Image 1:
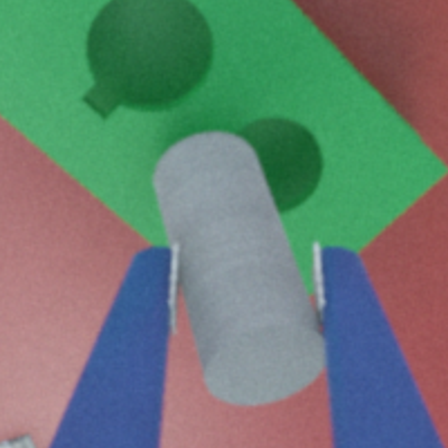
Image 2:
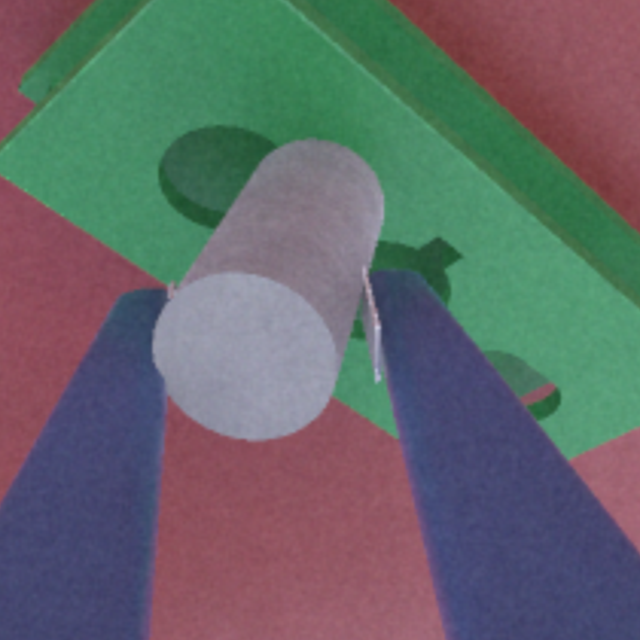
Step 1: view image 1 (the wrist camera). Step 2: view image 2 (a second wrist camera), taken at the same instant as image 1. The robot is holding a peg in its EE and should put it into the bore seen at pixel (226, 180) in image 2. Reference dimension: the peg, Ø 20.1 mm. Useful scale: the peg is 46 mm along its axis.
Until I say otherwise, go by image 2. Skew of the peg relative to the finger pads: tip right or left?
right
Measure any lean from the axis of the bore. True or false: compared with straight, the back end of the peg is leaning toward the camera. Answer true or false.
true
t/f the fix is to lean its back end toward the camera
false
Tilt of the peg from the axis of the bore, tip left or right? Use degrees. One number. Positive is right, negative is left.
9
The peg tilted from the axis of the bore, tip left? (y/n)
no
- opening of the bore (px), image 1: [272, 167]
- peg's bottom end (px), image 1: [206, 173]
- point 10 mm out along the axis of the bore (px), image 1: [280, 186]
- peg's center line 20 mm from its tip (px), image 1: [229, 248]
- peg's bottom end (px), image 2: [315, 205]
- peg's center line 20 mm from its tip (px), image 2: [289, 260]
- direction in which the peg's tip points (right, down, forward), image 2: [0.20, -0.39, 0.90]
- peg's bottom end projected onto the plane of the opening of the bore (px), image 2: [316, 185]
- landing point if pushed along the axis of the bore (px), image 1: [204, 165]
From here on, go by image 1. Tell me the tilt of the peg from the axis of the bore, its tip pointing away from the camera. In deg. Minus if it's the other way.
-22
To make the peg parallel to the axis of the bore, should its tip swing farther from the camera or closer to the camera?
farther
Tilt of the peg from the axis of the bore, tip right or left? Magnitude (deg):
1° left
